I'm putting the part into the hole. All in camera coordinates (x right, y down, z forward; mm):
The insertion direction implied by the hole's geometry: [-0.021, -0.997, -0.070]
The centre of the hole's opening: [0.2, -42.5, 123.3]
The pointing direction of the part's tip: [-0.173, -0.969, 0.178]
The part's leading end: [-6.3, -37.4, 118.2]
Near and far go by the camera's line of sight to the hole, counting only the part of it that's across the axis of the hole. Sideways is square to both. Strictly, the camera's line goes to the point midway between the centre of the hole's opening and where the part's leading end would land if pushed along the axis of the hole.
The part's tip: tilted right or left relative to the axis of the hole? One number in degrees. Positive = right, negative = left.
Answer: -8.5

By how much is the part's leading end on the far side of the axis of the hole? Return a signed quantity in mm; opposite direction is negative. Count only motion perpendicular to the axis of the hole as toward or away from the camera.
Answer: -5.3

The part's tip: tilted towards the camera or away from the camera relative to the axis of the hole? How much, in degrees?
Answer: Away, 14.5 deg

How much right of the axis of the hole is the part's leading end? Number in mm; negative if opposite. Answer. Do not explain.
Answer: -6.6
